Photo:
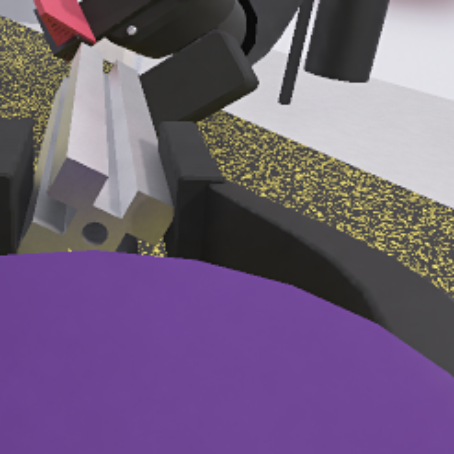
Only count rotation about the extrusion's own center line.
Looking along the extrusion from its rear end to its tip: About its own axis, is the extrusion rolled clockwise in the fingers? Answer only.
Yes

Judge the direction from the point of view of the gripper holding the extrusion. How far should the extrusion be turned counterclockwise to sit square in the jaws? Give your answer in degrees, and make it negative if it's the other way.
26

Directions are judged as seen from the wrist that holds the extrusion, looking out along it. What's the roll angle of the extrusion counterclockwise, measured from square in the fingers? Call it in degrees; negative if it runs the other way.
-26
